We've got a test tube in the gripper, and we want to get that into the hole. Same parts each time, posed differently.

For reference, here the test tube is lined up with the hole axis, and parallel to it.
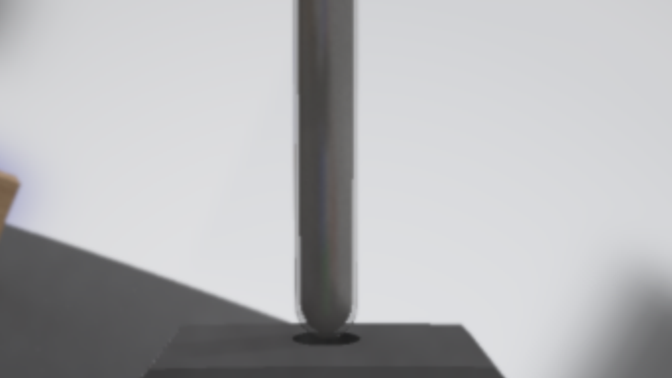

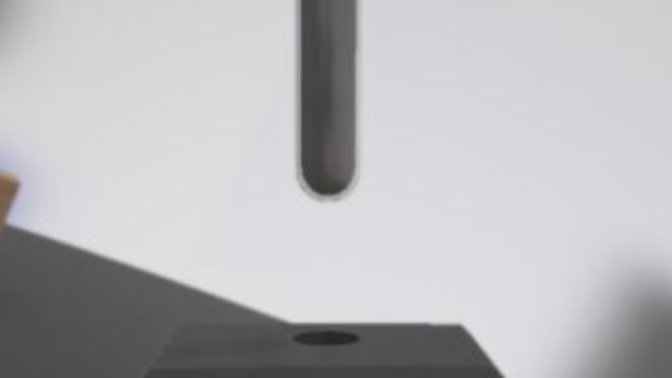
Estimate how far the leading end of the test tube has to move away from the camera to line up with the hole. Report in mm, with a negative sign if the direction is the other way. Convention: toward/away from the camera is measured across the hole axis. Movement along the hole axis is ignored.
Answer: 0.4

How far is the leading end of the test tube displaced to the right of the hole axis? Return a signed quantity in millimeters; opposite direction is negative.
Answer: 0.3

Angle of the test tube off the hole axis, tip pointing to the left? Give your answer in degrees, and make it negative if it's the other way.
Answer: 0.1
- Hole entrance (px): (326, 338)

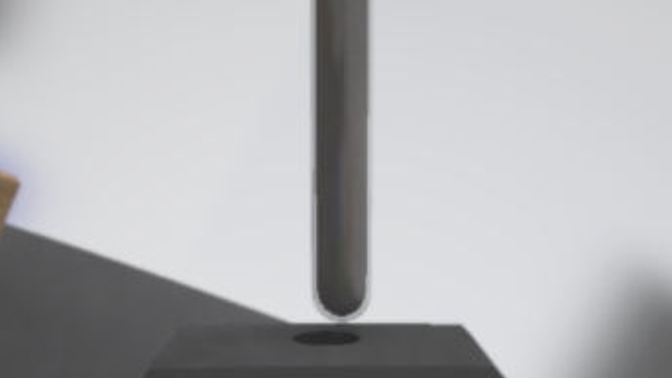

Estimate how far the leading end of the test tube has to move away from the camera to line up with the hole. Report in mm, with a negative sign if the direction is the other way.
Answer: -6.0

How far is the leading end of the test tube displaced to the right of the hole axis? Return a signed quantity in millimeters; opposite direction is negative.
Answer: 2.2

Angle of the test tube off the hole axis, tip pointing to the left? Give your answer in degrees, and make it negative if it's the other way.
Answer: 0.0
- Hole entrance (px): (326, 338)

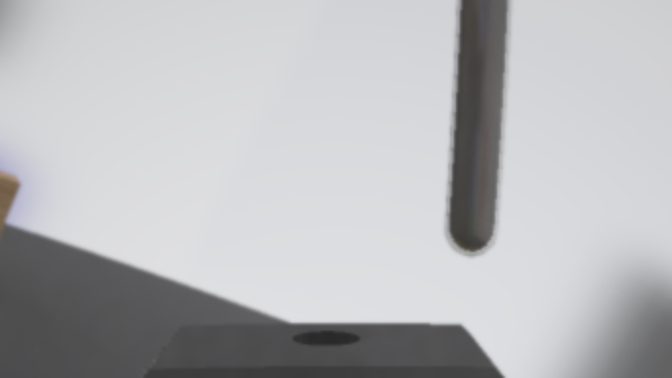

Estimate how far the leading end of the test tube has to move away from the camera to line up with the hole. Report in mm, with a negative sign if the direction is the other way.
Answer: -21.4

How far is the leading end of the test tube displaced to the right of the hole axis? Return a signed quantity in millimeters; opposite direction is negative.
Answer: 21.7

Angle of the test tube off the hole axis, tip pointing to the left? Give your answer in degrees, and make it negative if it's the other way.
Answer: 2.1
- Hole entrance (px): (326, 338)

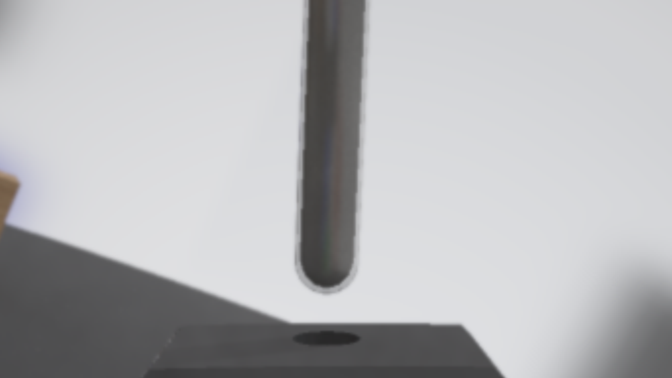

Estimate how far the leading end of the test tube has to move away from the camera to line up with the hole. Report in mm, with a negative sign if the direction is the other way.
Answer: 2.0

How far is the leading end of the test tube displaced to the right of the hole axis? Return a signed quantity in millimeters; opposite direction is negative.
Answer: -0.1

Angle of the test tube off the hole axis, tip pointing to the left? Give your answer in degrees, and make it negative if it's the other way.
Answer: 2.2
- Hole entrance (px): (326, 338)

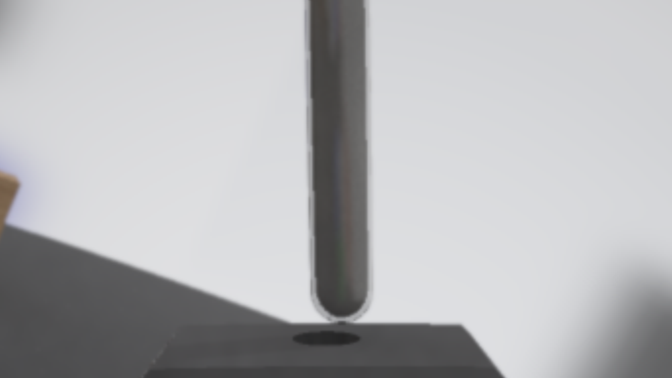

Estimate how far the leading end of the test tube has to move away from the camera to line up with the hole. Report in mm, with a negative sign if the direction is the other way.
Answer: 0.5

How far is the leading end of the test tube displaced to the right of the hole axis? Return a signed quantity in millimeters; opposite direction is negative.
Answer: 2.3

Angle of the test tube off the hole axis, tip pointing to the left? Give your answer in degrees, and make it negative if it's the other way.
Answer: -1.0
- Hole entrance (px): (326, 338)

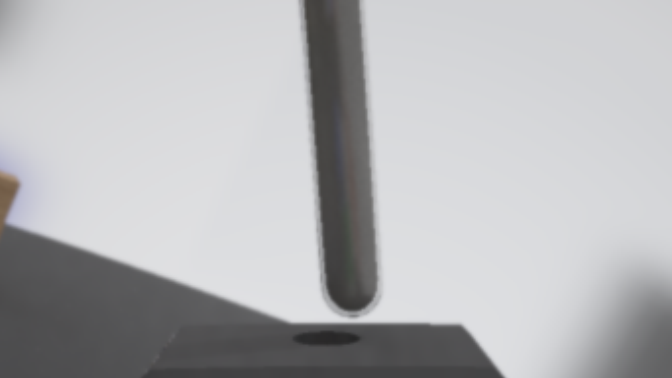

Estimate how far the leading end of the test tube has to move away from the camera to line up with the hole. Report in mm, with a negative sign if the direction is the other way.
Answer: -1.4

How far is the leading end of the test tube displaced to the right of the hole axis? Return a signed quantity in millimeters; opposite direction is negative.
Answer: 4.0

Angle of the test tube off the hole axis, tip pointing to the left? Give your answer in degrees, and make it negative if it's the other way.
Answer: -4.0
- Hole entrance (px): (326, 338)

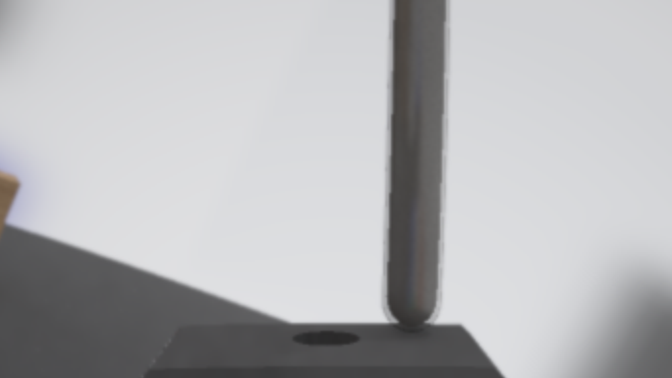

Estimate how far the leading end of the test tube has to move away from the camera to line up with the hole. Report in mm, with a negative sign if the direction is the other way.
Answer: -4.5

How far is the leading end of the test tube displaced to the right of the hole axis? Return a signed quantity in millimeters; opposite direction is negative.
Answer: 12.3

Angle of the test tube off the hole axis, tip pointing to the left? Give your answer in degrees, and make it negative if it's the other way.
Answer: 1.0
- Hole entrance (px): (326, 338)
